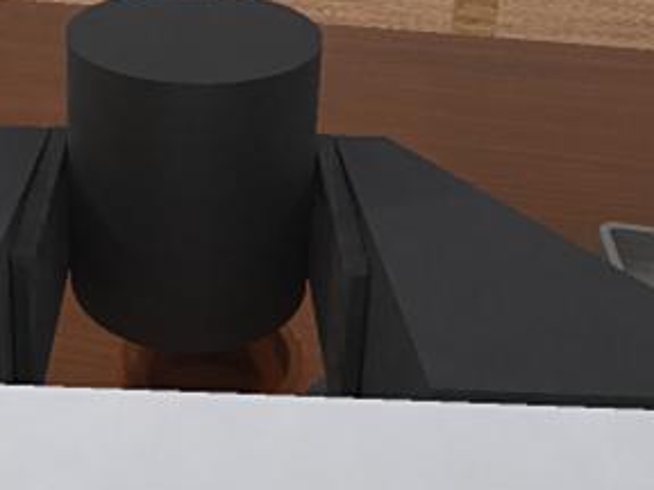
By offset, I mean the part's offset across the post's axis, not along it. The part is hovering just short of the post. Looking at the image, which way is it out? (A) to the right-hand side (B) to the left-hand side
B
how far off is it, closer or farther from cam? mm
closer, 1.8 mm
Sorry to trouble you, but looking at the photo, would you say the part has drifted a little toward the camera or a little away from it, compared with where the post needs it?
toward
